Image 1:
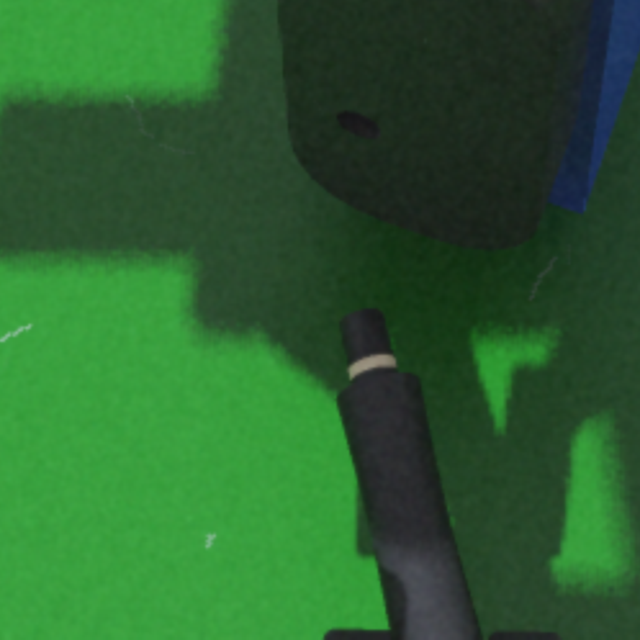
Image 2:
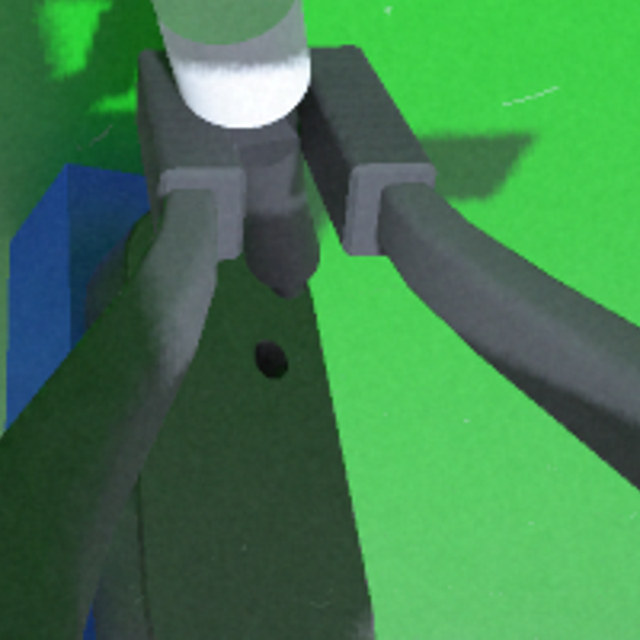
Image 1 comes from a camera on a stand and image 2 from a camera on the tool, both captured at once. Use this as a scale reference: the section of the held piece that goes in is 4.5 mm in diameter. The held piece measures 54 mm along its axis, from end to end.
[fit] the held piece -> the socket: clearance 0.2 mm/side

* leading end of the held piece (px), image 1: (360,318)
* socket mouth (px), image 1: (358,125)
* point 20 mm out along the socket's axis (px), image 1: (282,299)
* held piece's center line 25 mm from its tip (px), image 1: (423,585)
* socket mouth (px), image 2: (270,359)
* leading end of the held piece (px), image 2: (288,279)
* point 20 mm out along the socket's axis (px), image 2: (356,299)
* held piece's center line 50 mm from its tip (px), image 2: (229,12)
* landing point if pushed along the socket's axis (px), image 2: (216,337)
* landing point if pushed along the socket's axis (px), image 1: (426,157)
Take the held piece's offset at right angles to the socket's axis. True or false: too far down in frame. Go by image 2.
False
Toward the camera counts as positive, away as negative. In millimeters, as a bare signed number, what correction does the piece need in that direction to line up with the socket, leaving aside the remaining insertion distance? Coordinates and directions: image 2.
-5
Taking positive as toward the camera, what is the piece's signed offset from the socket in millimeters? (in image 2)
+5 mm
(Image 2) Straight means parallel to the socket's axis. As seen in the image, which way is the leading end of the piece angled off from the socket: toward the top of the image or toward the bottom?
bottom
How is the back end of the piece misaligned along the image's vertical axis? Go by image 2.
Tilted up
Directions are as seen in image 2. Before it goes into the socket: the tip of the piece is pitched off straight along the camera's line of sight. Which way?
Away from the lens
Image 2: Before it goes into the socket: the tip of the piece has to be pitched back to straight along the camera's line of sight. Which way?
Toward the lens
